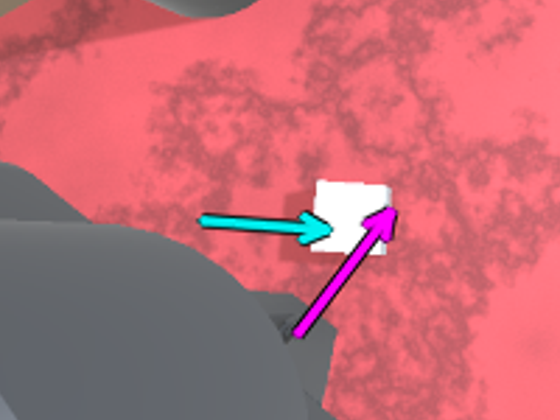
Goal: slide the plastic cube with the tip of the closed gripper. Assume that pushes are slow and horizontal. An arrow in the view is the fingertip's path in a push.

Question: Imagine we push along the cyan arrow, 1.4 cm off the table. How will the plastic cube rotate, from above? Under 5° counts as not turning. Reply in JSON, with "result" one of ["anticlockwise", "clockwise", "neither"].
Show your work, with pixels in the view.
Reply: The push goes from (203, 220) to (325, 229).
In the view, it goes mostly right.
The center of mass is at (352, 218).
The push's line passes below the center of mass.
Pushing right, below the center of mass, turns it counterclockwise.
Answer: {"result": "anticlockwise"}
